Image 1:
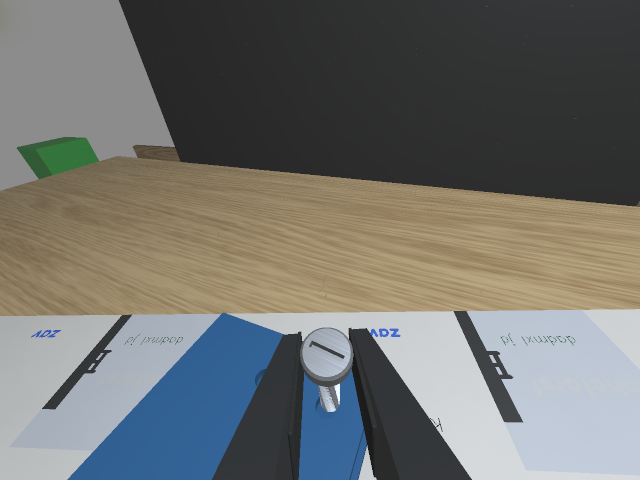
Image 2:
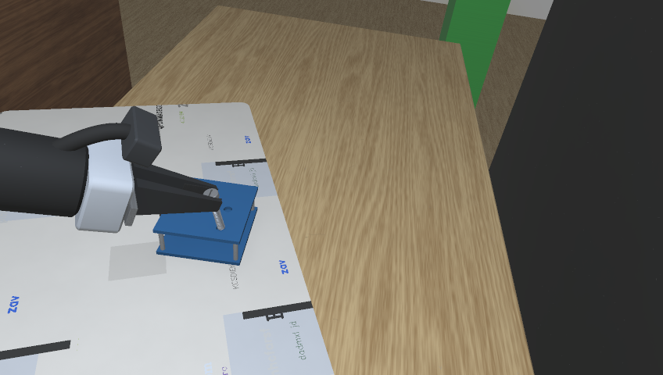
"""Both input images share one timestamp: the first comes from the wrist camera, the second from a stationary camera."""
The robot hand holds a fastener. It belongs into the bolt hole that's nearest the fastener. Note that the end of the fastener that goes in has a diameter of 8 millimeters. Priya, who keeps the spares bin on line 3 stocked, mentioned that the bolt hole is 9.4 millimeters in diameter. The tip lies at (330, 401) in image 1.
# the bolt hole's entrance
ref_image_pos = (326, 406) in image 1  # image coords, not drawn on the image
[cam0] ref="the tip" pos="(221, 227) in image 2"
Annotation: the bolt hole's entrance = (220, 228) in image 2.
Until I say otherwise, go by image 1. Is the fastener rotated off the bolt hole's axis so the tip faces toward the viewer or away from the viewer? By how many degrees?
Away, 11 degrees

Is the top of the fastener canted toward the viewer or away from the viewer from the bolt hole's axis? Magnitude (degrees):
Toward, 11 degrees
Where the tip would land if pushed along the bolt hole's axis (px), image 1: (330, 404)

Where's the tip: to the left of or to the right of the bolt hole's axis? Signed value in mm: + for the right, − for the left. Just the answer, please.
1.9
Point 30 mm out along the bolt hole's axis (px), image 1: (320, 366)
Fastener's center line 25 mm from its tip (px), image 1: (328, 382)
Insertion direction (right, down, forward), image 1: [0.09, 0.83, 0.55]
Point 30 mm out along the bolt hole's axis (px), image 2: (219, 206)
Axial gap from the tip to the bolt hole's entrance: 2.2 mm
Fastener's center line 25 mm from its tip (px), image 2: (216, 211)
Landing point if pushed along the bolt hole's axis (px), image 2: (221, 229)
